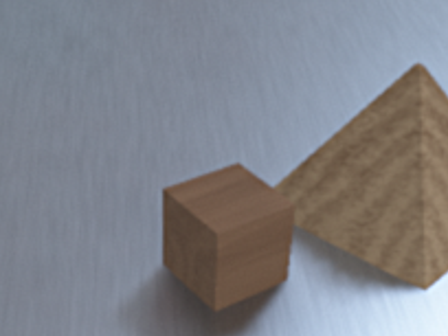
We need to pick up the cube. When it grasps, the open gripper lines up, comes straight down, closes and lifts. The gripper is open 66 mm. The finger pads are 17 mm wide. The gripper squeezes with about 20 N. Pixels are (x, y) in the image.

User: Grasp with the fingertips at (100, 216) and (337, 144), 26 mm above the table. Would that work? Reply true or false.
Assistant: false
